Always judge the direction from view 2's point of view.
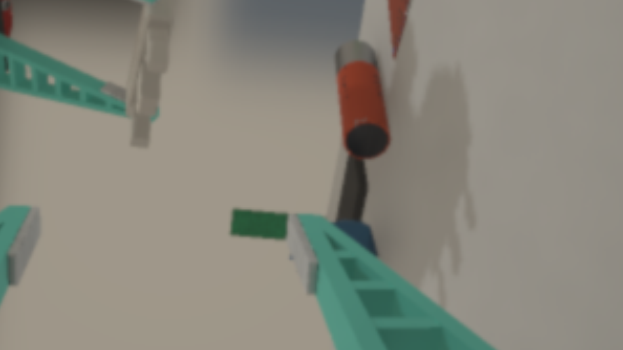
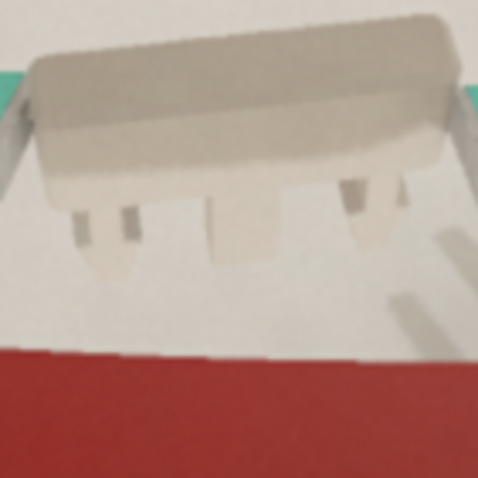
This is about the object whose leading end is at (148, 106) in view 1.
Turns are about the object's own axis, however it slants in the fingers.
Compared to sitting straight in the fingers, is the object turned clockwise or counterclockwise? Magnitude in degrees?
counterclockwise, 10 degrees

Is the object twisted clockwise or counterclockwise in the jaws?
counterclockwise

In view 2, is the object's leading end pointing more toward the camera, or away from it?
away
